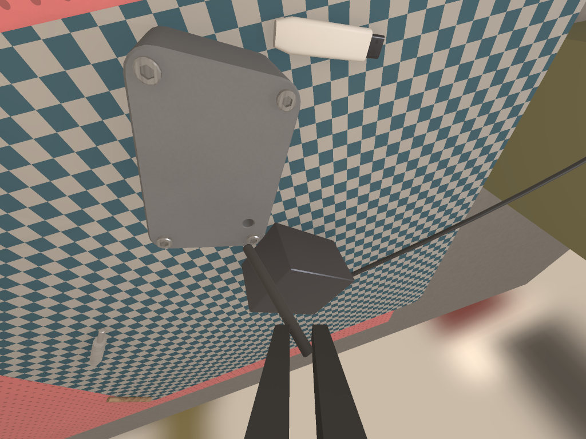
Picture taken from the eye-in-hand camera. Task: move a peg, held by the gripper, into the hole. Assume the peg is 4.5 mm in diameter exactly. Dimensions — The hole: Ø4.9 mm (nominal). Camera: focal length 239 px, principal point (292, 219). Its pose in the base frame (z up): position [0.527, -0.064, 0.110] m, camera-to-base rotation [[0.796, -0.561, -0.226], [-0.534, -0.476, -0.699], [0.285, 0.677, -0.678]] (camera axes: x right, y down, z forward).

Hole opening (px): (248, 223)
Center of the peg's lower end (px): (246, 246)
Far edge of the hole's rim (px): (248, 227)
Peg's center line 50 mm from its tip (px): (308, 353)
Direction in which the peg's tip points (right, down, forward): [-0.53, -0.73, 0.42]
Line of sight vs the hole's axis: 45°
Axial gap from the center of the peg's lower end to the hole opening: 3.6 mm
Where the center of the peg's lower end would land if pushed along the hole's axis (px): (245, 240)
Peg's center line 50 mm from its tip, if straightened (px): (271, 368)
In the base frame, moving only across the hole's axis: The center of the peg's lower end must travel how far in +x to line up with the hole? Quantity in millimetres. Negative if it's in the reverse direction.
8.0
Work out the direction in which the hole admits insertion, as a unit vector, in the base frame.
[0.00, 0.00, -1.00]
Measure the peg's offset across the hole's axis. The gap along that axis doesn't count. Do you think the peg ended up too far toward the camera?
No
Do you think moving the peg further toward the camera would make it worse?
No
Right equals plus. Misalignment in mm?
-2.8 mm
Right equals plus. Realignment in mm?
2.8 mm
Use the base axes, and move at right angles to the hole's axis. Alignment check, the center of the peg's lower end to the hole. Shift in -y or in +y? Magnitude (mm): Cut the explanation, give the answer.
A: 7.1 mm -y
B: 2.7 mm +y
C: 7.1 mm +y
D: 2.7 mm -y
C
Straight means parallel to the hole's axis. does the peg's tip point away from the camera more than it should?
no
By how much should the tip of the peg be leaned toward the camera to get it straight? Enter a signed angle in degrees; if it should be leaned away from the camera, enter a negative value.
-14°
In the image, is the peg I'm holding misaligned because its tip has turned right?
No
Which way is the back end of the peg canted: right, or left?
It's canted right.
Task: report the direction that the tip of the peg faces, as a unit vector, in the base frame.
[-0.11, 0.34, -0.93]
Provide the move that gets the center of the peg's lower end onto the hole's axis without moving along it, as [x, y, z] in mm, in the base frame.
[8.0, 7.1, 0.0]
